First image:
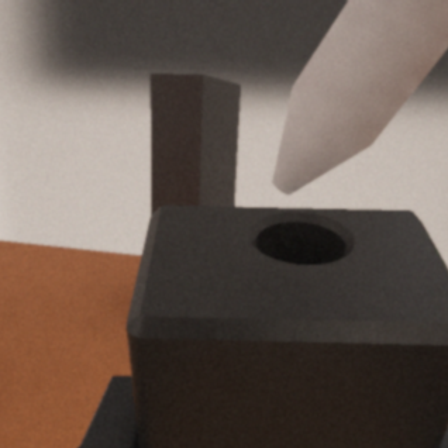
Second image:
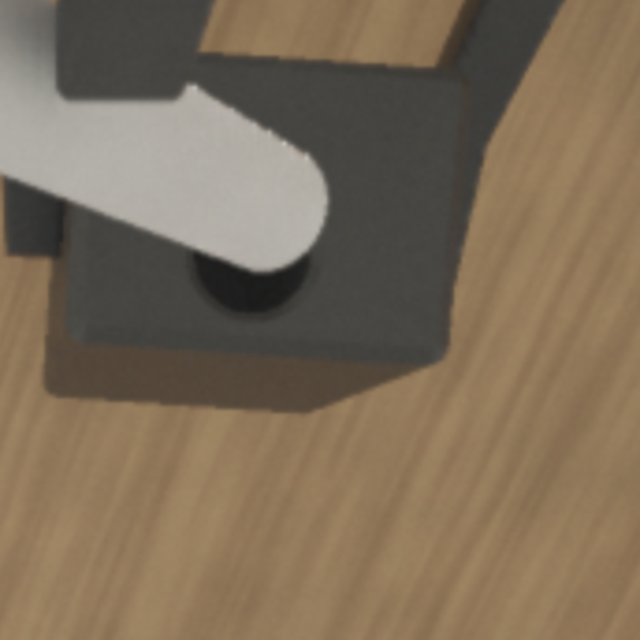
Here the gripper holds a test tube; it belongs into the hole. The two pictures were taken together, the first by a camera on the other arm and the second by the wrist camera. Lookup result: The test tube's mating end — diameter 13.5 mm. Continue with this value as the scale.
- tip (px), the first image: (281, 188)
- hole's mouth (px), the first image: (301, 236)
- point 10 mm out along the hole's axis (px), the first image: (309, 177)
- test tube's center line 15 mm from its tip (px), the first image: (346, 96)
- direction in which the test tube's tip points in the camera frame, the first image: [-0.51, 0.68, 0.53]
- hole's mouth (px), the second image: (254, 251)
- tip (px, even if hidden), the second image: (304, 225)
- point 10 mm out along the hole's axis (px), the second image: (268, 236)
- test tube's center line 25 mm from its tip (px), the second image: (224, 186)
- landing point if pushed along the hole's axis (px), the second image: (289, 240)
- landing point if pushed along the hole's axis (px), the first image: (275, 241)
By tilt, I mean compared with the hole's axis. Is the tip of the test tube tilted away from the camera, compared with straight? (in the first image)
No
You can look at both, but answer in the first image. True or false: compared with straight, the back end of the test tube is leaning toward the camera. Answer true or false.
false
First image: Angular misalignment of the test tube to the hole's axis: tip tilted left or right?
left
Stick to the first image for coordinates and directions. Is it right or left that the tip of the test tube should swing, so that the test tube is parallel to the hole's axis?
right
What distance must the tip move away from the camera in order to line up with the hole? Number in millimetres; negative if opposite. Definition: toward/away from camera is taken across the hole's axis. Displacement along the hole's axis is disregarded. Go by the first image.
2.3
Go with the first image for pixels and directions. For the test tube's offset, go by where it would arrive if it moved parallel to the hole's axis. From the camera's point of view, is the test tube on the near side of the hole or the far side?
The near side.
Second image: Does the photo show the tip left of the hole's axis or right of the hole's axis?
right
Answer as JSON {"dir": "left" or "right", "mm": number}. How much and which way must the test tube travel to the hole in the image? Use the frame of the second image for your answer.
{"dir": "left", "mm": 4.3}
